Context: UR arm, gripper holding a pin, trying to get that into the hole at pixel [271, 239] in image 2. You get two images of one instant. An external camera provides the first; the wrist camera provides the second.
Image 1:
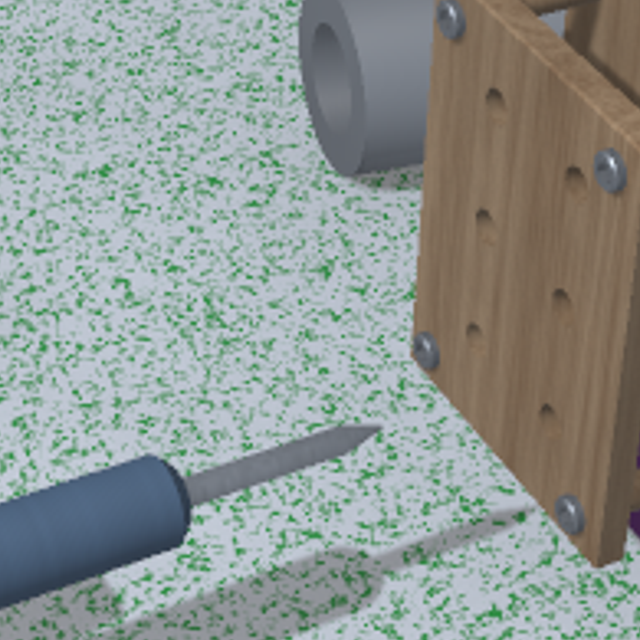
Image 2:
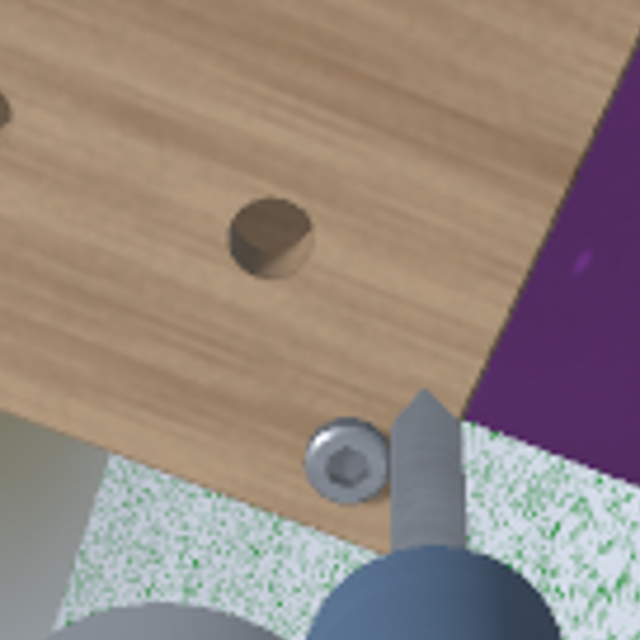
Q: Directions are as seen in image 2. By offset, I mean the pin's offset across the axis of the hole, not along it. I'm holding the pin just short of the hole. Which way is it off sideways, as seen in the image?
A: Right.
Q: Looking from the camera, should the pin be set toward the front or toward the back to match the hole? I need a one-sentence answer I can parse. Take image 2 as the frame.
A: It should be set toward the front.
